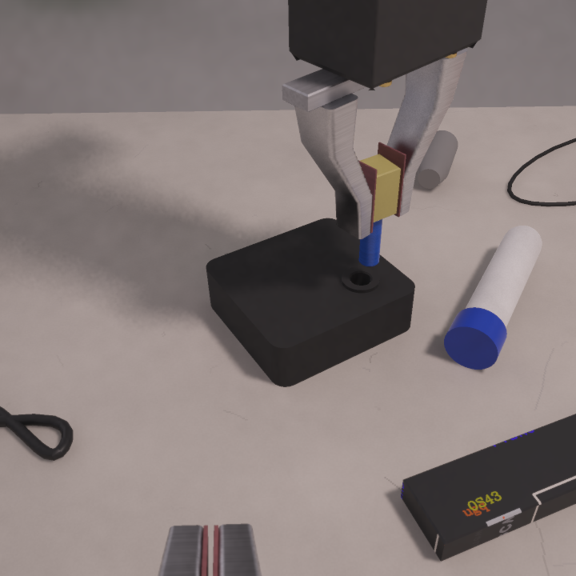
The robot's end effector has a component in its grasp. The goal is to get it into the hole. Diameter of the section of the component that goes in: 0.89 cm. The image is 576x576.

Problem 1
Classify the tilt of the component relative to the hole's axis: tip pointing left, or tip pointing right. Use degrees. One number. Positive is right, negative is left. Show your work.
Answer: Tip at (368, 261)
30 mm back along its center line: (373, 204)
If it were straight, that would be at (372, 203)
The difference has a component of 0.6 px right
At about 2.44 px/mm, that's 0.6 / 2.44 = 0.2 mm
Its top leans asin(0.2 / 30) = 0° that way
Final answer: 0

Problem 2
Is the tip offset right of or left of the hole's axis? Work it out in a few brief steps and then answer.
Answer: Tip at (368, 261), hole at (360, 278)
Gap along the axis ≈ 9.6 mm
Pushed straight in, it lands at (367, 278)
Its miss has a component of 7.2 px right
Scale that way ≈ 2.23 px/mm
Offset = 7.2 / 2.23 = 3.2 mm
Final answer: right

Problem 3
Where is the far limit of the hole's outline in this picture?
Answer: (361, 271)

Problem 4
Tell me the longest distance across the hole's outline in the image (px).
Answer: 21 px

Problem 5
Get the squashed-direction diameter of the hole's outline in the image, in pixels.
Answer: 13 px

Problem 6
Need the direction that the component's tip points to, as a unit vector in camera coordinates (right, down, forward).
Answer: [0.02, 0.76, 0.65]

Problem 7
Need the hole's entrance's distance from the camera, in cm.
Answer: 30.8 cm
